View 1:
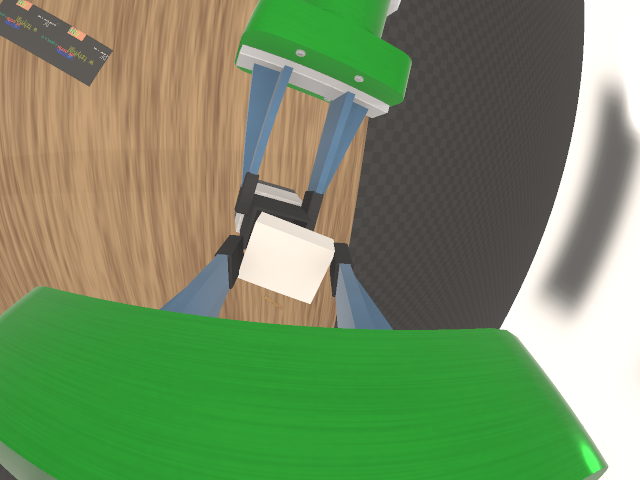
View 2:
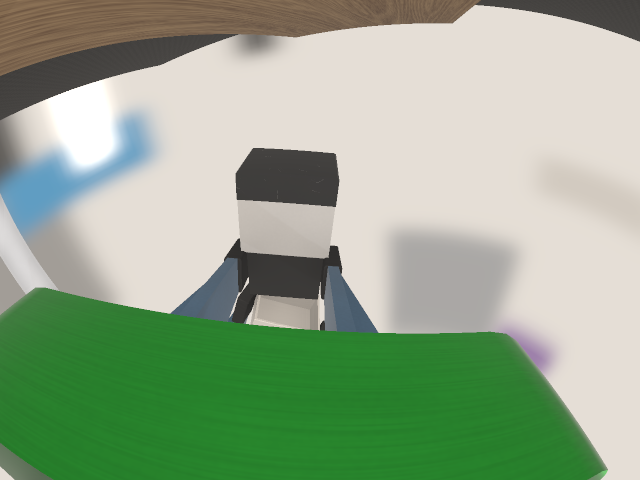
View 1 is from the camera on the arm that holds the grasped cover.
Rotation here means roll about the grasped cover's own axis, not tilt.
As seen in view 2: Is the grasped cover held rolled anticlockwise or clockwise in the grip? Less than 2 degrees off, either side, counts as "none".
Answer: Anticlockwise

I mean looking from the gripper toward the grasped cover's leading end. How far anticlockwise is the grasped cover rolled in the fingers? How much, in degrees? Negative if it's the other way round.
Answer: -18

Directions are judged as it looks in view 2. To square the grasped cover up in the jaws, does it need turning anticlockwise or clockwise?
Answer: Clockwise
